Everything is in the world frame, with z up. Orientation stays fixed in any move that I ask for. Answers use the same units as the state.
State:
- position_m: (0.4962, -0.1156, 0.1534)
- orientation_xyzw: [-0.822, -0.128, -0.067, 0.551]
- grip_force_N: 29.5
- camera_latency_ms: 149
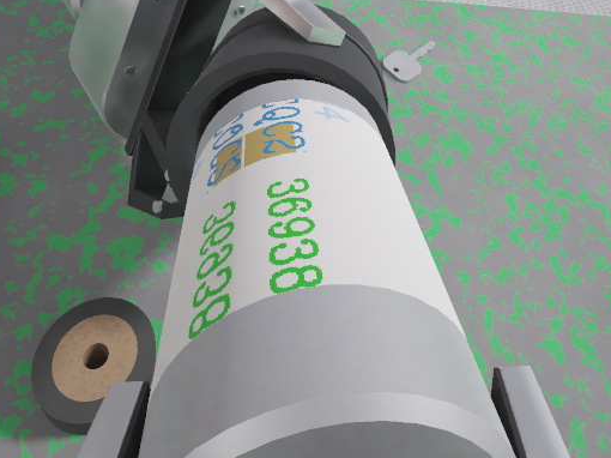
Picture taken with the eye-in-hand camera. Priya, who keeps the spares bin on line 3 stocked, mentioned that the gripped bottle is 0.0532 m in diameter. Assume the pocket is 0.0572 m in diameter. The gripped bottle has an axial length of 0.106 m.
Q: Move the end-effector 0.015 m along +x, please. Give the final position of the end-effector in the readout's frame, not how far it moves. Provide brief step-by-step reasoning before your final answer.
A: Now at (0.4962, -0.1156, 0.1534)
Move by (0.0150, 0.0000, 0.0000)
x: 0.4962 + 0.0150 = 0.5112
y: -0.1156 + 0.0000 = -0.1156
z: 0.1534 + 0.0000 = 0.1534
Final answer: (0.5112, -0.1156, 0.1534)
